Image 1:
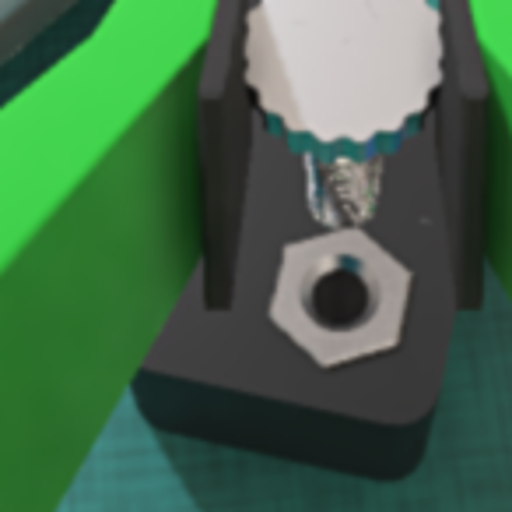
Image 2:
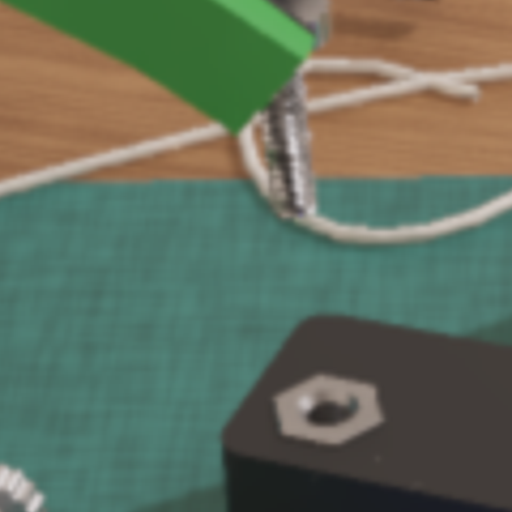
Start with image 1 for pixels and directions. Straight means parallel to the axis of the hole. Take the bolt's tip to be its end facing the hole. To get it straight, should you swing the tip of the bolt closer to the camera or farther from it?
closer

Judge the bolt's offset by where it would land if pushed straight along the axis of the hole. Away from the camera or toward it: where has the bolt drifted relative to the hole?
Toward it

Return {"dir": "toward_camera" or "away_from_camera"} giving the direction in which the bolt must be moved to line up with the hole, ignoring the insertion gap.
{"dir": "away_from_camera"}

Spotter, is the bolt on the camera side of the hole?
Yes
